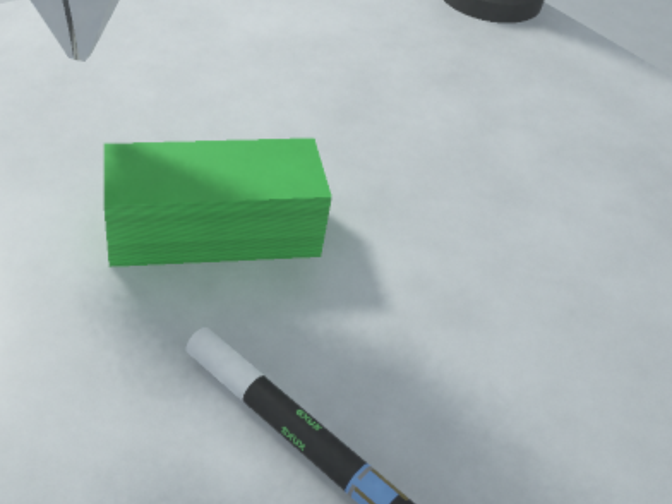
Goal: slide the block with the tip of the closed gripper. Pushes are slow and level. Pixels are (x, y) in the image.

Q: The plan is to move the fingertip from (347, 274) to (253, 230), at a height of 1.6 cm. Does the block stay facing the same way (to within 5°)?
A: No.
